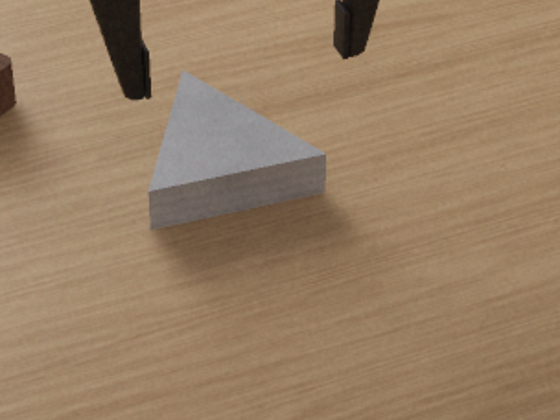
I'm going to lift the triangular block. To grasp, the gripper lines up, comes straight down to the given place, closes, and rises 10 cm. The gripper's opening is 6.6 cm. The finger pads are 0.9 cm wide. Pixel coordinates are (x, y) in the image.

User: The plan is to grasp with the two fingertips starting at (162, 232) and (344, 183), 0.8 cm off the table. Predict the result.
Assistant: The fingers miss it, and close on air.
